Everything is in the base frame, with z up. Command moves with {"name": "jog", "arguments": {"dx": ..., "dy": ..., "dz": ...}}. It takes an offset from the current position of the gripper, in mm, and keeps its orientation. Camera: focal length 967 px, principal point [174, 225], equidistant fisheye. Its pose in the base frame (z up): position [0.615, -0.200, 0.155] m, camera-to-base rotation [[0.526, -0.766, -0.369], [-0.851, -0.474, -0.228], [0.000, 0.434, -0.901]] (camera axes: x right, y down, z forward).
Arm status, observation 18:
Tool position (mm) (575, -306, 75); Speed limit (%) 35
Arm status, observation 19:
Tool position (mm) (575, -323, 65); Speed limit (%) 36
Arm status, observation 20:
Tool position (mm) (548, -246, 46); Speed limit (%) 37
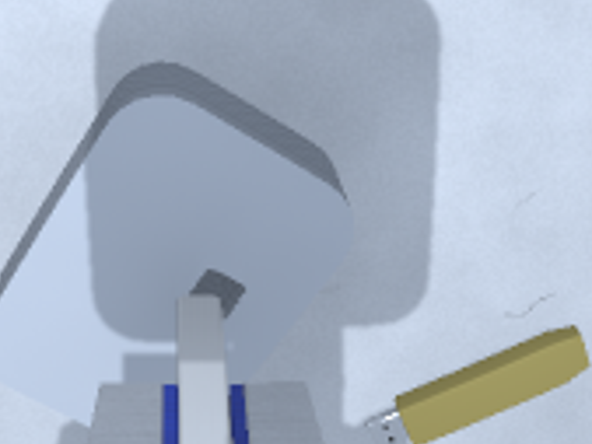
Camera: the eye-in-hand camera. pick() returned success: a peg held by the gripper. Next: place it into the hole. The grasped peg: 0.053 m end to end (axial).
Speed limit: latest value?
37%
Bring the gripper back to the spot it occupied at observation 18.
{"name": "jog", "arguments": {"dx": 27, "dy": -60, "dz": 29}}
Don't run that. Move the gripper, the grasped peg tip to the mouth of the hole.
{"name": "jog", "arguments": {"dx": 4, "dy": -1, "dz": -1}}
